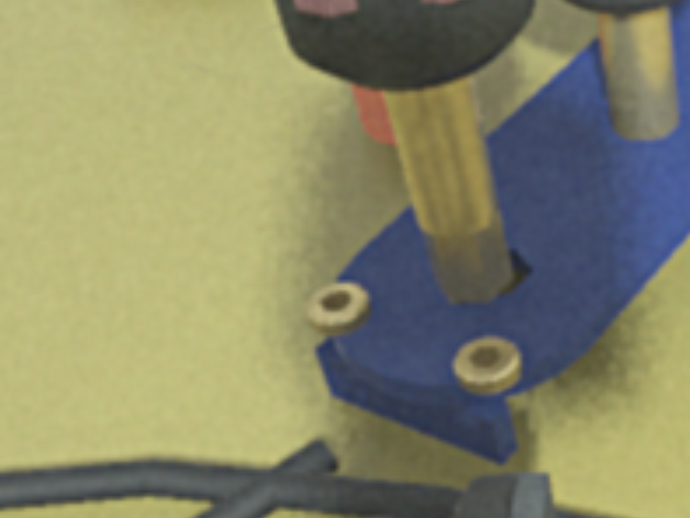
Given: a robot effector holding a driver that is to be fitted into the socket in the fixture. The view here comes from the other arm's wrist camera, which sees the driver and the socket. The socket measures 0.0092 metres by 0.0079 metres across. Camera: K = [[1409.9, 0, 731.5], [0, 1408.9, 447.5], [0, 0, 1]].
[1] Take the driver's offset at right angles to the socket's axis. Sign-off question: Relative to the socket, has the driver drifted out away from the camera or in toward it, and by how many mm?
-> In toward the camera, 3.1 mm
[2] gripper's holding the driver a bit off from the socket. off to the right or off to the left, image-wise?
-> to the left
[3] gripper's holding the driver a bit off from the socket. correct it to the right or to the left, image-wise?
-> to the right
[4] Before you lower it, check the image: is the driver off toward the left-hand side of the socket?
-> Yes
